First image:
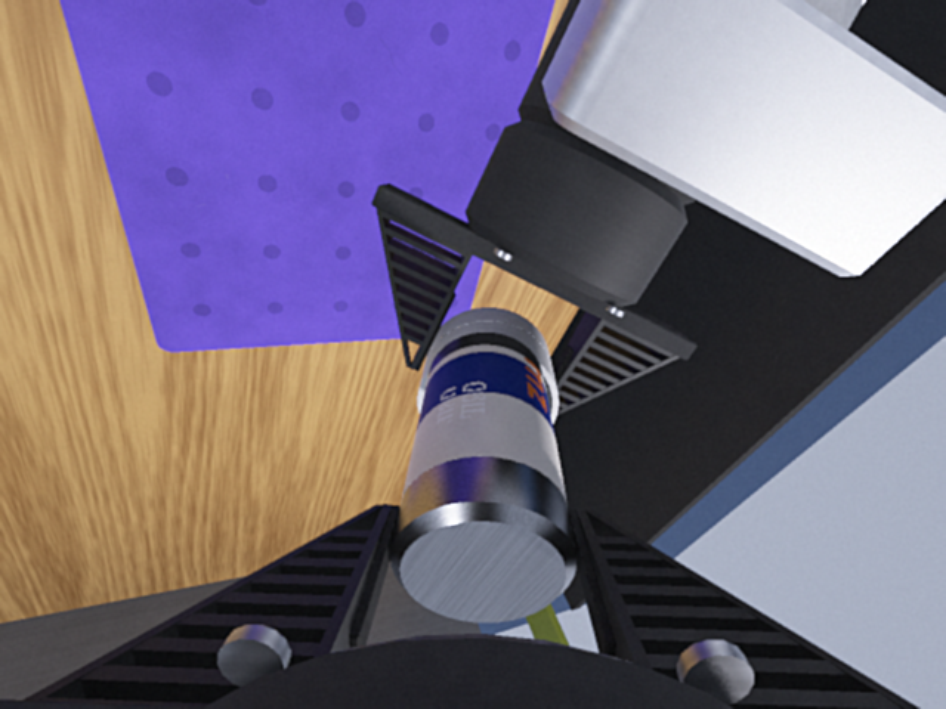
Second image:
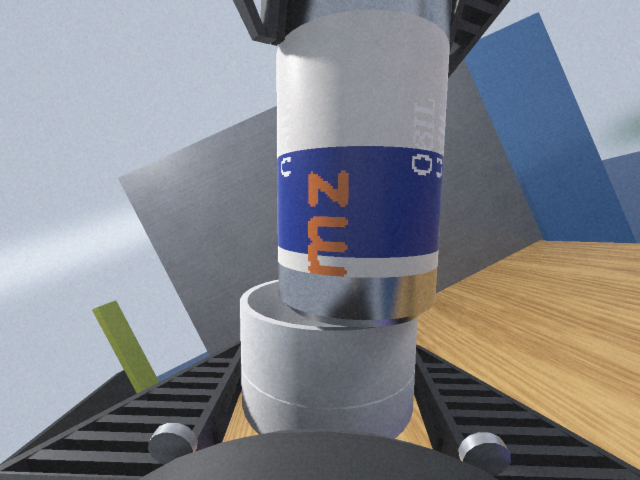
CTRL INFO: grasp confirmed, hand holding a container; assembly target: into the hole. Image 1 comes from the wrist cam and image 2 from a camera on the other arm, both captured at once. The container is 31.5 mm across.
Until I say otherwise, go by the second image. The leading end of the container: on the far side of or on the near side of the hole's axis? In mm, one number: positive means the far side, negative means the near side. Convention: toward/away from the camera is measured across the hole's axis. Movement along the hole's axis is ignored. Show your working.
The second image: leading end at (354, 301), hole at (328, 295)
The first image: leading end at (485, 378), hole at (487, 406)
Let g be the gap along the axis, d the offset away from the second image's camera, and s the offset to the right in the second image
s ≈ 5.9 mm
In the second image it looks -1.0 mm out along the axis: 0.96 g + 0.29 d - 0.01 s = -1.0
In the first image it looks -7.6 mm out along the axis: 0.61 g + 0.69 d - 0.39 s = -7.6
Solving: g = 1.8 mm, d = -9.3 mm
So: -9.3

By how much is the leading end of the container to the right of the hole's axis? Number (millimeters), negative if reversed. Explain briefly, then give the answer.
Leading end at (354, 301), hole at (328, 295)
Gap along the axis ≈ 1.8 mm
Pushed straight in, it lands at (354, 309)
Its miss has a component of 26.1 px right
Scale that way ≈ 4.44 px/mm
Offset = 26.1 / 4.44 = 5.9 mm
So: 5.9
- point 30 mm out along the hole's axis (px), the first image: (487, 483)
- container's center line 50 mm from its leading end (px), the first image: (483, 530)
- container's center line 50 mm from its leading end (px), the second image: (360, 46)
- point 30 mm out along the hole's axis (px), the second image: (329, 168)
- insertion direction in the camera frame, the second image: [-0.01, 0.99, 0.12]
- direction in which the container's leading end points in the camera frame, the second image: [-0.01, 0.99, 0.12]
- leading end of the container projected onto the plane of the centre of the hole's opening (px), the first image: (485, 375)
